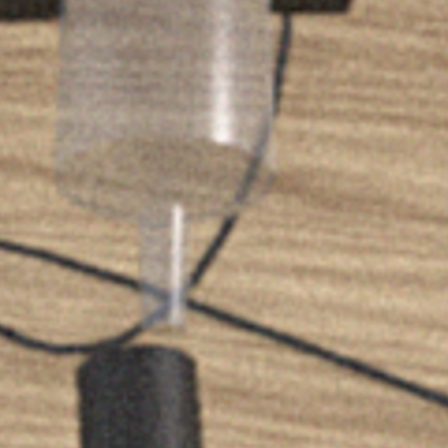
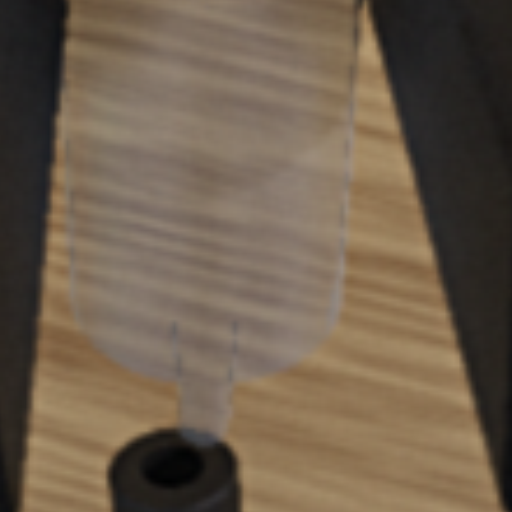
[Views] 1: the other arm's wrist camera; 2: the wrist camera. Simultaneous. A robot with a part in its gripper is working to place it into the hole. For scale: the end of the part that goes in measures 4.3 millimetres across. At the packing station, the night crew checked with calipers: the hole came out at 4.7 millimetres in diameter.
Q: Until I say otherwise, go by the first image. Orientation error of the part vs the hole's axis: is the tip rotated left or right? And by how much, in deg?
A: left, 4°
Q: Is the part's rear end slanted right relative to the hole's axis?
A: yes
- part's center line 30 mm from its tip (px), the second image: (209, 76)
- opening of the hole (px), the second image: (172, 466)
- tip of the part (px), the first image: (164, 329)
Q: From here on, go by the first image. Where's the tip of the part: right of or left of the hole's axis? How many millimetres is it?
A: right, 2.4 mm
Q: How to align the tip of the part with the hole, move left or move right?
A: left
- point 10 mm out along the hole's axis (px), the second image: (162, 360)
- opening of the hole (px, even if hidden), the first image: (135, 363)
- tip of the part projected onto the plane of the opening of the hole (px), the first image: (167, 365)
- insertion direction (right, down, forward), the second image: [0.07, 0.93, 0.36]
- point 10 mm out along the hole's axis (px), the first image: (127, 247)
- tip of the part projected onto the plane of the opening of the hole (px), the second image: (206, 457)
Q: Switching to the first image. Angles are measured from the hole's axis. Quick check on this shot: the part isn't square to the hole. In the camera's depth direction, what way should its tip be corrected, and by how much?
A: Toward the camera, 3°
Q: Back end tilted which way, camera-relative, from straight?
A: Toward the camera.
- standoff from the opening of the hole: 3.0 mm
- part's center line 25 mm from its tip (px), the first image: (164, 54)
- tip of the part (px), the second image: (204, 427)
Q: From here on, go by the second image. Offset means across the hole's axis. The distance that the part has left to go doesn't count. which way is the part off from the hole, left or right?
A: right
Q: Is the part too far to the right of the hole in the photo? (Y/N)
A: Y
